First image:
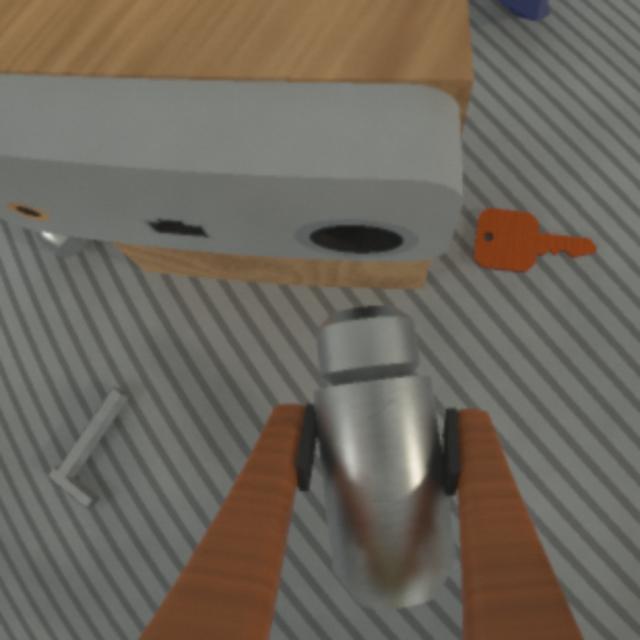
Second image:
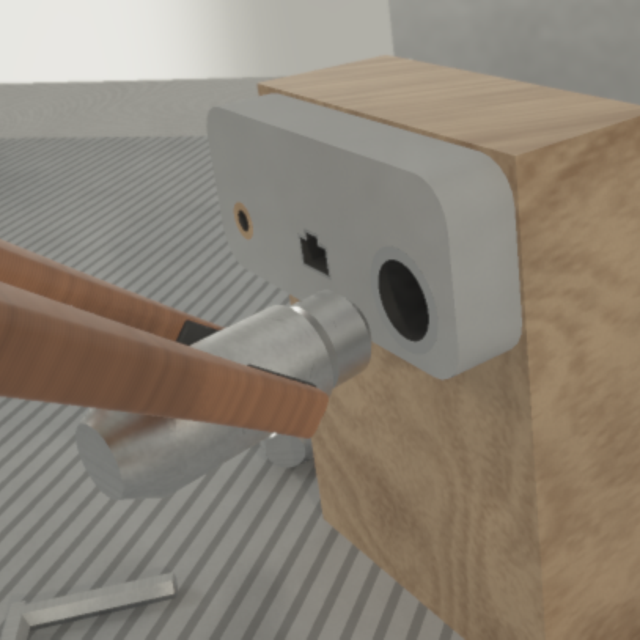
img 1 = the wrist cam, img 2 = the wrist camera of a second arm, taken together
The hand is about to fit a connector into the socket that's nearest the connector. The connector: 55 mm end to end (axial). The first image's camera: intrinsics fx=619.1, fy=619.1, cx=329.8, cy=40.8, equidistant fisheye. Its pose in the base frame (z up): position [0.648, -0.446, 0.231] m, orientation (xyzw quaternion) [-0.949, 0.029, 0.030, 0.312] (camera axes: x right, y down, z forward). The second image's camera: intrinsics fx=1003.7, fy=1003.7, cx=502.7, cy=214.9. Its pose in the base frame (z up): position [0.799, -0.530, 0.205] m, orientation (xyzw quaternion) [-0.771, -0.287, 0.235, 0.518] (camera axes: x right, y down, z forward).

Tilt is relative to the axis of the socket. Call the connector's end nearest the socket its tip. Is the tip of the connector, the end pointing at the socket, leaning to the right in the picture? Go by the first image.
No
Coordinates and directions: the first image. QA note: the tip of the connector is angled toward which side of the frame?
Left
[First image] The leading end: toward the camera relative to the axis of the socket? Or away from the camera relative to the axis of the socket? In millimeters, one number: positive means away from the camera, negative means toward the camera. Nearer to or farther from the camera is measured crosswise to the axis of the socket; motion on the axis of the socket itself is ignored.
0
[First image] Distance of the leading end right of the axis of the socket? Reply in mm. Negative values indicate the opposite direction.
2
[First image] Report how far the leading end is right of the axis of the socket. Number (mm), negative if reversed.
2
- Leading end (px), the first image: x=363, y=313
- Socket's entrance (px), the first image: x=356, y=240
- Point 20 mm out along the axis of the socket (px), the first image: x=351, y=339
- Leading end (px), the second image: x=349, y=327
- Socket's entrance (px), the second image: x=403, y=300
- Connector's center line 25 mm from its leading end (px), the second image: x=249, y=380
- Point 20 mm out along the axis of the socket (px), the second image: x=322, y=333
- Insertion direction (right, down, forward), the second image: [0.76, -0.28, 0.59]
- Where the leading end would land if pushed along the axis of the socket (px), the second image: x=408, y=303
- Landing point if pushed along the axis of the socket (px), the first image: x=366, y=240
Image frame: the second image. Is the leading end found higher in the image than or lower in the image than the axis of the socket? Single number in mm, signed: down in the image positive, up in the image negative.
1
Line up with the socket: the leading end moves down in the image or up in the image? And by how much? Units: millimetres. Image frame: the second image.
1 mm up
